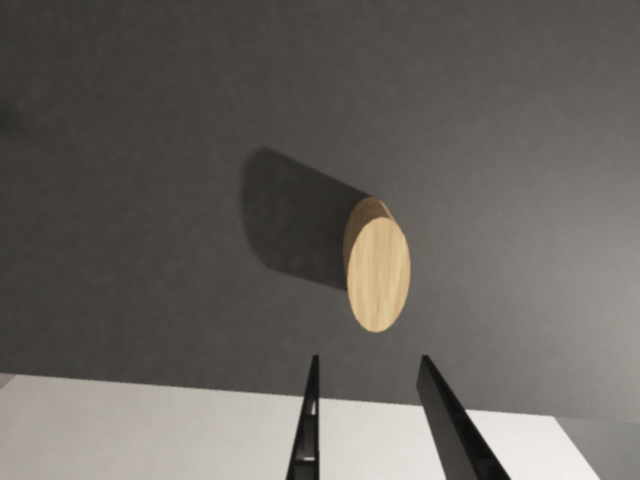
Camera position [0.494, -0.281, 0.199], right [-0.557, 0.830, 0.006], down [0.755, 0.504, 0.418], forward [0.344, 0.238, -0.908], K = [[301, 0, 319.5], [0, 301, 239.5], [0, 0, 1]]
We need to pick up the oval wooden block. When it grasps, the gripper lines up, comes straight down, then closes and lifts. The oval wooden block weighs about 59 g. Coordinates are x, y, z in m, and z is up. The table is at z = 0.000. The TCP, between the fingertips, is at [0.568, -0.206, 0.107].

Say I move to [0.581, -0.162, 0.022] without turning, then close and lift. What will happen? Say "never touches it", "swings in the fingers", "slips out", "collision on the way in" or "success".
collision on the way in

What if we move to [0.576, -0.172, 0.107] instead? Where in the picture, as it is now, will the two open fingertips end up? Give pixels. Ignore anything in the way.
[369, 411] and [461, 411]

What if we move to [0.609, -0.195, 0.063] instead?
[296, 360] and [365, 360]

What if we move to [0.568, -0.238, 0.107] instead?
[250, 337] and [356, 337]

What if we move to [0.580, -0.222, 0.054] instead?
[284, 298] and [356, 299]
